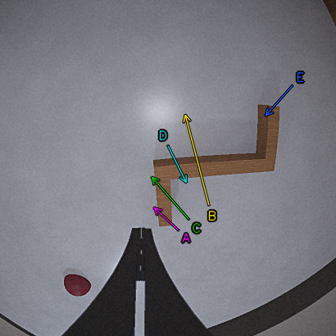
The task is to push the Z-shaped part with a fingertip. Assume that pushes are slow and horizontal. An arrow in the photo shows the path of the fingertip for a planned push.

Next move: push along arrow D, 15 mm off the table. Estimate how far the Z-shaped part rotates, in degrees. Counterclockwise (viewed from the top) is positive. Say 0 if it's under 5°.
16
